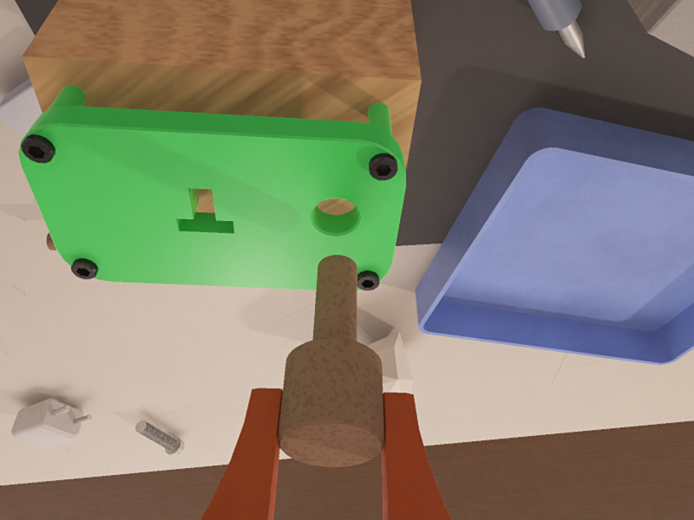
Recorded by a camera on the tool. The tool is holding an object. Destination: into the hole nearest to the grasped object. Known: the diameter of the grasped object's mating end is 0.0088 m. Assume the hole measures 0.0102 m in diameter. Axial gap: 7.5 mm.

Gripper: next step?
Tilt the object's back end 2° towards the camera, pivoting on its tip. Shift the object 1 mm left and 8 mm towards the camera. Then slide it straight in.
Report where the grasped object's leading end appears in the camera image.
x=337, y=268
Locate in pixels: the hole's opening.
x=335, y=217
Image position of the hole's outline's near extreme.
x=335, y=199
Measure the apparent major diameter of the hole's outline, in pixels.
46
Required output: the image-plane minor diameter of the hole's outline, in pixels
35
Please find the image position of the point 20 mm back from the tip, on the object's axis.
x=334, y=343
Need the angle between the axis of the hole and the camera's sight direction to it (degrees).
41
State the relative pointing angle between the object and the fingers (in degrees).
0
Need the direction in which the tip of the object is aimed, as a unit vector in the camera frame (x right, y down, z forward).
[0.02, -0.74, 0.67]
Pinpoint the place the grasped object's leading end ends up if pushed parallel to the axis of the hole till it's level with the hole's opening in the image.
x=337, y=244
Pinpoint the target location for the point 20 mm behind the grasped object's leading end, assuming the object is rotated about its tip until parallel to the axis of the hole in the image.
x=336, y=341
